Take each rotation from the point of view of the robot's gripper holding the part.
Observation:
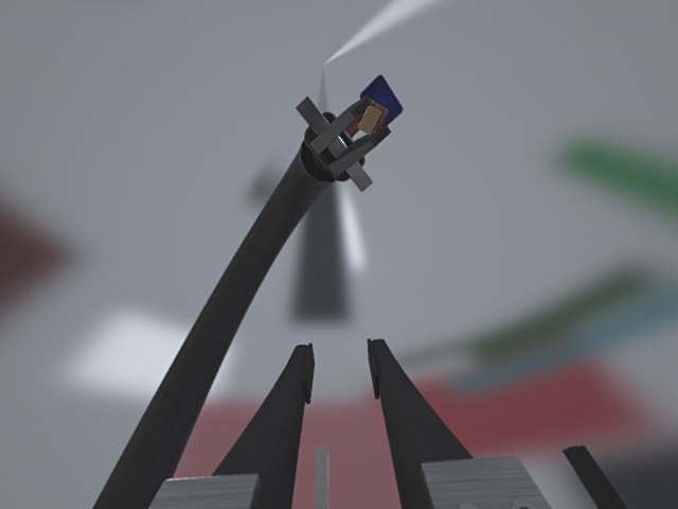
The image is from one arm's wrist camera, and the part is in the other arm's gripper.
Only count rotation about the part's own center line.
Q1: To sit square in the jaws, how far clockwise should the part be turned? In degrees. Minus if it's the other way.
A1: -24
